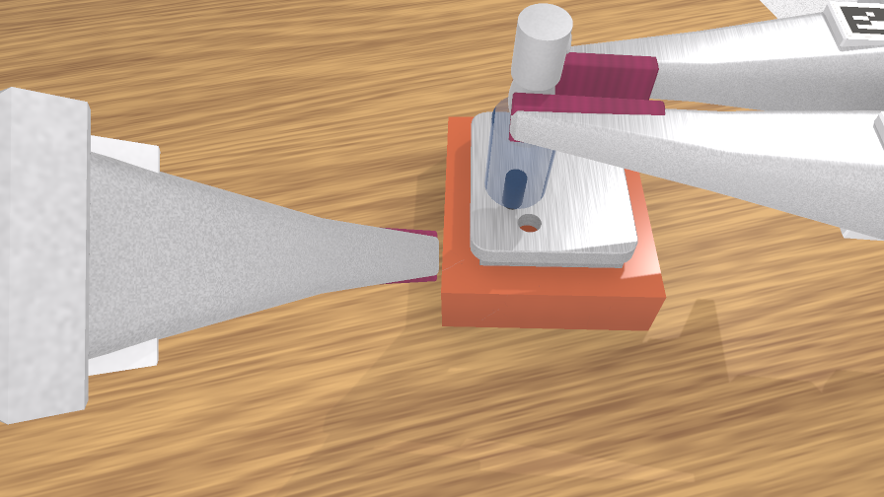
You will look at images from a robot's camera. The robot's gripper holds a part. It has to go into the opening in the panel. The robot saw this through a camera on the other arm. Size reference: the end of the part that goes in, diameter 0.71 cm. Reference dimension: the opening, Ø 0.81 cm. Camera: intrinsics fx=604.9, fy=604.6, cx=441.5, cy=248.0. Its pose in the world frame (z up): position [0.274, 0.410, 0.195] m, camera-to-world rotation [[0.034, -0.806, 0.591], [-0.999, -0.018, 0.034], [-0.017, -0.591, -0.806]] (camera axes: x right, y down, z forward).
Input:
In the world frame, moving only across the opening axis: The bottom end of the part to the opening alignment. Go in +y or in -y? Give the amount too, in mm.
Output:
5.9 mm -y
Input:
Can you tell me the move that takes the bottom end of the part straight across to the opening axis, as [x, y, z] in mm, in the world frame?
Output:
[-7.2, -5.9, 0.0]
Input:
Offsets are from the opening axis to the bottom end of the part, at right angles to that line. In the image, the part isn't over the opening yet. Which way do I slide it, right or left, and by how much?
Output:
Right, 6.9 mm
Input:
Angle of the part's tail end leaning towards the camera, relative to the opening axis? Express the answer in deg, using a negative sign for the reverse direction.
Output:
+6
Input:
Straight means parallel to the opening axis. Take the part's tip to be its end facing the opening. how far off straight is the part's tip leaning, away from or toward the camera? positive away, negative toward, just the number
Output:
+6°
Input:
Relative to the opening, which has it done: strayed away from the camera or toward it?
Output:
away
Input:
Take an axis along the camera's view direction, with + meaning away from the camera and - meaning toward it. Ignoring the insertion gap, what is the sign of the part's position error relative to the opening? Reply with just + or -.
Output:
+
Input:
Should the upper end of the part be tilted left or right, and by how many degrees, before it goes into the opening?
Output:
Left, 2 degrees
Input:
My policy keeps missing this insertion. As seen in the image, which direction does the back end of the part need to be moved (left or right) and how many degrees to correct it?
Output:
Left, 2 degrees
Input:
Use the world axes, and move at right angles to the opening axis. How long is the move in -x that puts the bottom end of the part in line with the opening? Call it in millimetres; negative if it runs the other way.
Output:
+7.2
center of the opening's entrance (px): [529, 222]
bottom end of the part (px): [511, 202]
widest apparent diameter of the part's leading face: 17 px
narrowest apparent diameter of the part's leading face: 14 px
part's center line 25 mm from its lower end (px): [520, 157]
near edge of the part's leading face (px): [510, 209]
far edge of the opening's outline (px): [530, 213]
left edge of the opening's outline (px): [517, 221]
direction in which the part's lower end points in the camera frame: [0.00, 0.50, 0.87]
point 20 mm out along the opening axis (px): [535, 182]
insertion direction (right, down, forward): [0.02, 0.59, 0.81]
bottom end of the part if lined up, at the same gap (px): [530, 219]
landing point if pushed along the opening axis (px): [511, 206]
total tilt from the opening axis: 6 deg
